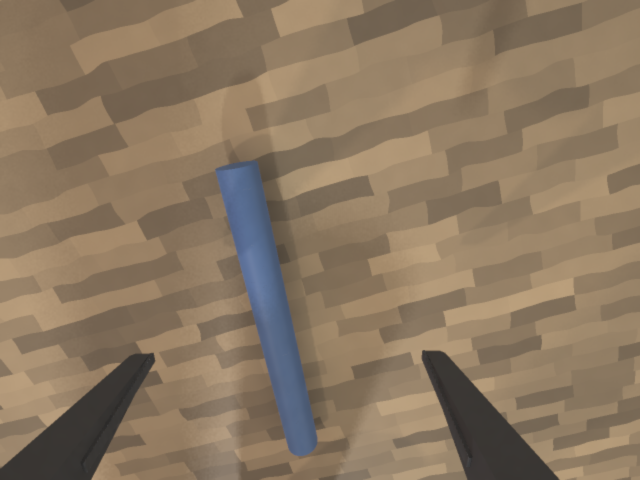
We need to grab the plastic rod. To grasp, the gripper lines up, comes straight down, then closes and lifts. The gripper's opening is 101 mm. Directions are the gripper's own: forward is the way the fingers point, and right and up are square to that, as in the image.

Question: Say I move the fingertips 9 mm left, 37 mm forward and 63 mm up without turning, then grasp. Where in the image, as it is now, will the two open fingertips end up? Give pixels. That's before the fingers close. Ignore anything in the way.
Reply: [143, 171] and [389, 171]

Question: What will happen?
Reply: It's held firmly, and lifts cleanly.

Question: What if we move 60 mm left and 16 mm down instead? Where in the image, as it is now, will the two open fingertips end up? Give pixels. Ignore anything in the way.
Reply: [7, 390] and [266, 387]

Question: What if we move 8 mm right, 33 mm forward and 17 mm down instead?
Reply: [206, 339] and [415, 337]
